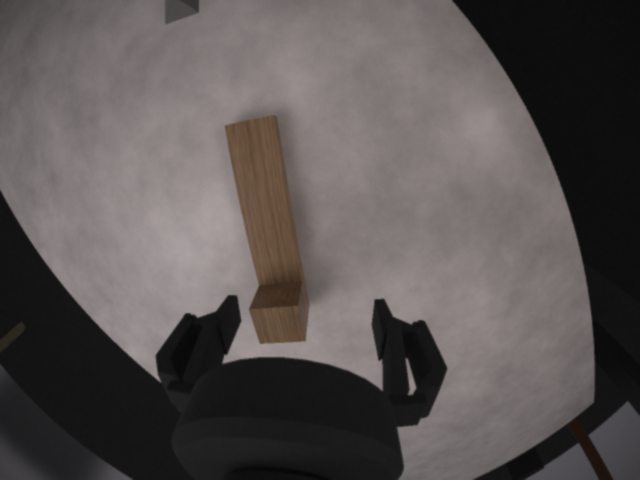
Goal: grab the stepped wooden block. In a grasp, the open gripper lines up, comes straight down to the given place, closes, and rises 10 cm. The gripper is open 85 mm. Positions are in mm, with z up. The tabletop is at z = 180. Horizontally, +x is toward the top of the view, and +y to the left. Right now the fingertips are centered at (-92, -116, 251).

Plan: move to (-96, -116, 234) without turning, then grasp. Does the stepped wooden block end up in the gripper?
No.

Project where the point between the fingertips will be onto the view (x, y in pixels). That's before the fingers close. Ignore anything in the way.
(307, 301)

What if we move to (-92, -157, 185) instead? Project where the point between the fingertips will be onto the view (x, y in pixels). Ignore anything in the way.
(361, 265)

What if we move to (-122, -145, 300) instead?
(354, 403)

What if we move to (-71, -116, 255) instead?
(303, 286)

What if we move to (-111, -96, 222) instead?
(283, 309)

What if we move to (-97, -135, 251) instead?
(336, 318)

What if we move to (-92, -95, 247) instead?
(273, 306)

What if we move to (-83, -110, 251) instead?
(295, 299)
